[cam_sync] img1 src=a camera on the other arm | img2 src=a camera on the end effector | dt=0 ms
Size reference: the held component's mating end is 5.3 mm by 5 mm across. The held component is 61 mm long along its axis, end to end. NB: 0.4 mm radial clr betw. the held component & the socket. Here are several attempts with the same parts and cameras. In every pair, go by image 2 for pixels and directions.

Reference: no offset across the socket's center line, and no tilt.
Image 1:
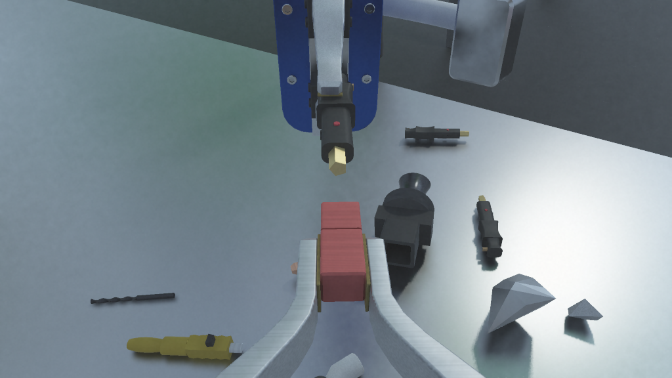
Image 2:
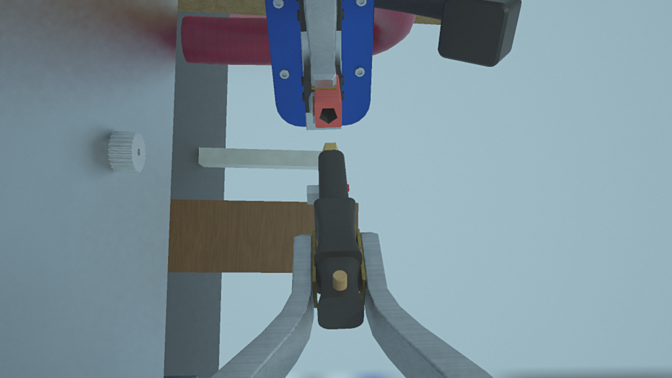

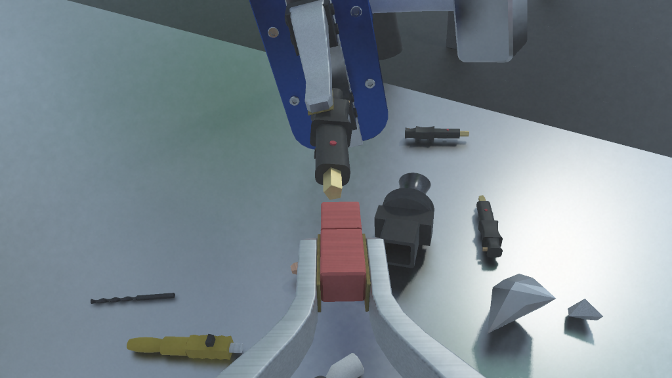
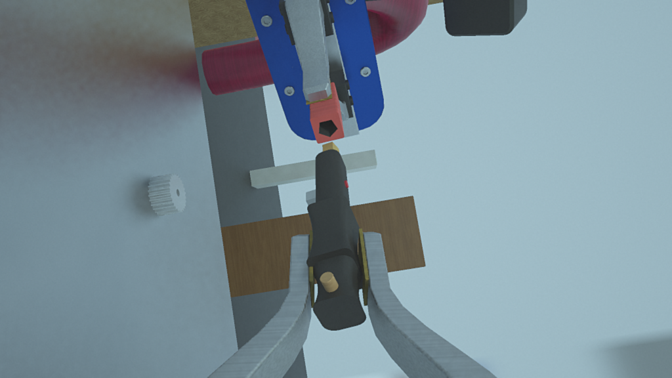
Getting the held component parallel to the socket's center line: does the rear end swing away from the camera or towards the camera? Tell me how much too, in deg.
1° towards
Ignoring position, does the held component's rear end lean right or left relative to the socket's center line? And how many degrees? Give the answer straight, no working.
1° left
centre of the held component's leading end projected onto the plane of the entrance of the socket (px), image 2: (328, 132)

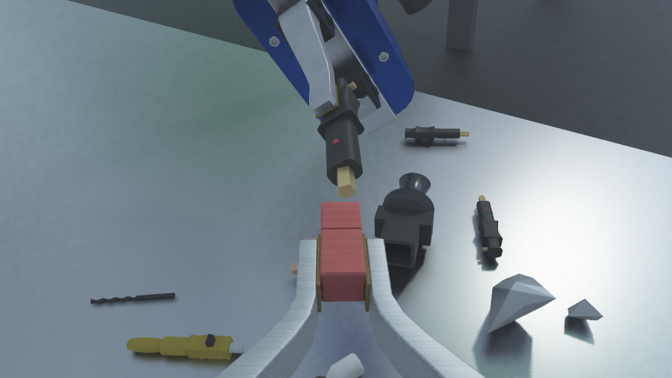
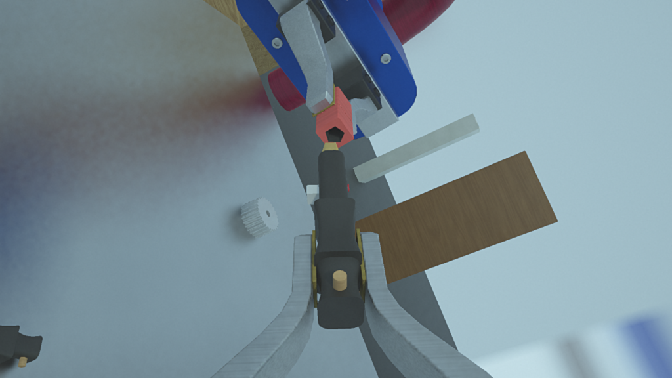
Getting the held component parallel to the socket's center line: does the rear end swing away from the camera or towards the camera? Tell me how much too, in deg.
0°
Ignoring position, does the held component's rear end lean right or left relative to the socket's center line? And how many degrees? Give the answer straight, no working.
2° right
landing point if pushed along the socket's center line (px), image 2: (330, 131)

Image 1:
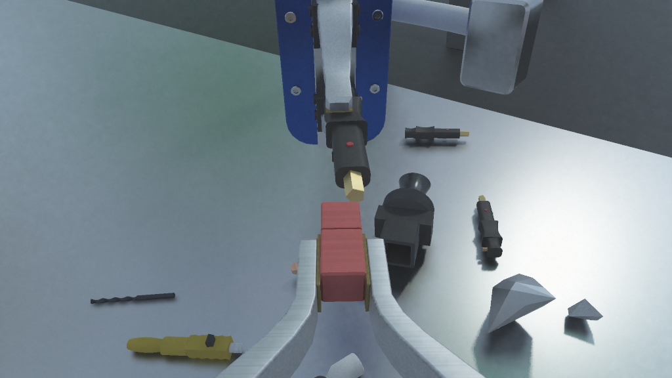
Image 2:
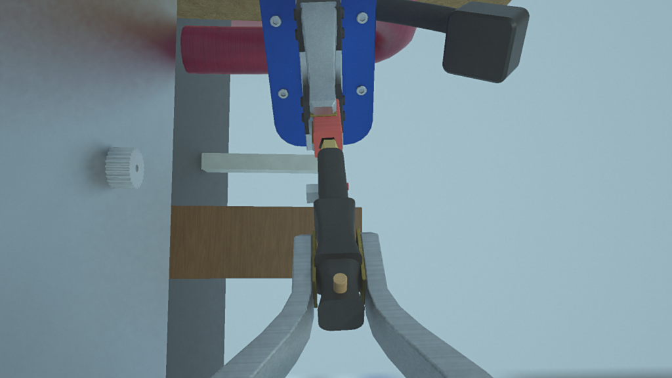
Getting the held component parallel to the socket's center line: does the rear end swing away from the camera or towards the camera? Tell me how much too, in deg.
2° towards
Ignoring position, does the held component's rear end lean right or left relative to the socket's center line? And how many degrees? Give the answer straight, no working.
0°
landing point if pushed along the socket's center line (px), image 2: (328, 132)
